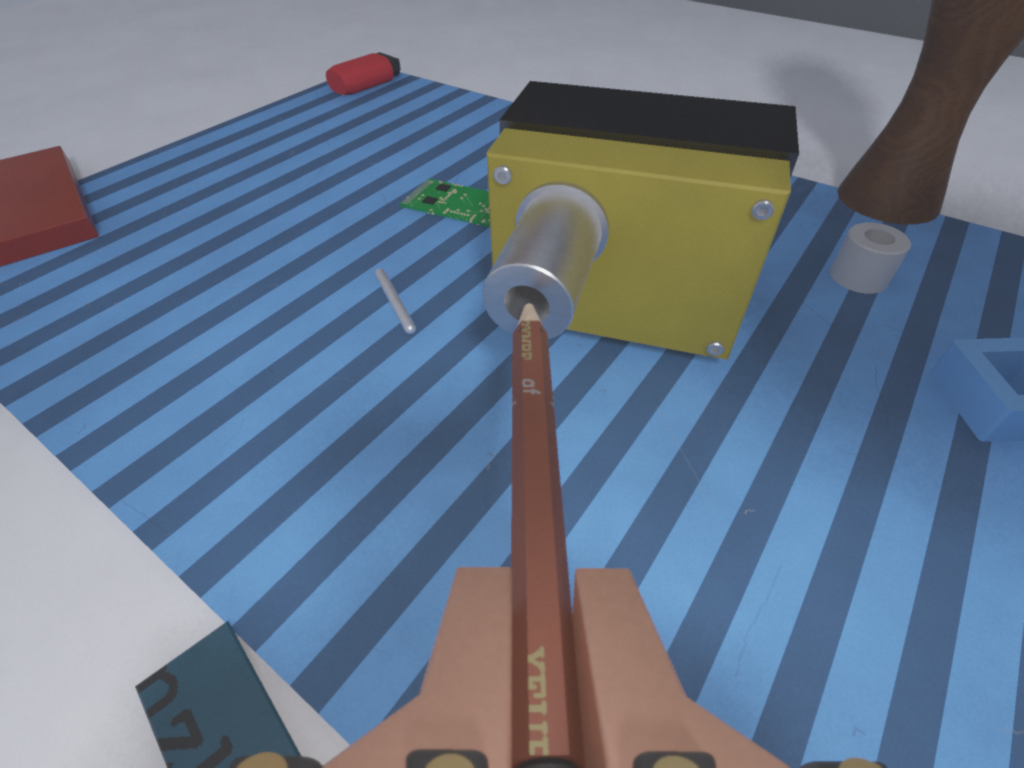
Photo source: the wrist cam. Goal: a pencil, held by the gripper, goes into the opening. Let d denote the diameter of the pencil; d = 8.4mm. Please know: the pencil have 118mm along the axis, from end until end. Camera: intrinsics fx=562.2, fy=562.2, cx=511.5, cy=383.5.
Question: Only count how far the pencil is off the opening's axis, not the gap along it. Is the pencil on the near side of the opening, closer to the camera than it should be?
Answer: Yes
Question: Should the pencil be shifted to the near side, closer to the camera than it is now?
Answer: No
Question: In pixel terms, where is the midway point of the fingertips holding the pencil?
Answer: x=541, y=624
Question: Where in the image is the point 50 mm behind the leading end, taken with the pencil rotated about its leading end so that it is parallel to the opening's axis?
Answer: x=460, y=448
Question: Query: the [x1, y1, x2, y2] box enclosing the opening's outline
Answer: [504, 285, 549, 323]
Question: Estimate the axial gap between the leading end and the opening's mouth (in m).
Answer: 0.002 m
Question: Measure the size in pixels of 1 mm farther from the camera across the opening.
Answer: 2.8
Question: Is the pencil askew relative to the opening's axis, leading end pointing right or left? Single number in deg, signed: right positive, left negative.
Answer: -12.7
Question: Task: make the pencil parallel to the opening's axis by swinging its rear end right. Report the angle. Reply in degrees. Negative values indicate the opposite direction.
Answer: -12.7
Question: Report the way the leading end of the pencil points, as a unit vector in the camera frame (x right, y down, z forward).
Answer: [0.00, -0.60, 0.80]
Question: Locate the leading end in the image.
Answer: x=528, y=300
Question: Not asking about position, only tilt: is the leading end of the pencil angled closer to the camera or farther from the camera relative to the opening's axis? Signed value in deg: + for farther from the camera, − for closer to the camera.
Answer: 15.3
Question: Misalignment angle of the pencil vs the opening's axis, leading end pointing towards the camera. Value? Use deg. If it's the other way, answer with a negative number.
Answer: -15.3
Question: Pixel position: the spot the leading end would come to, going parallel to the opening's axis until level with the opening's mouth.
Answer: x=530, y=296
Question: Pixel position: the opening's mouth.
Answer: x=526, y=305
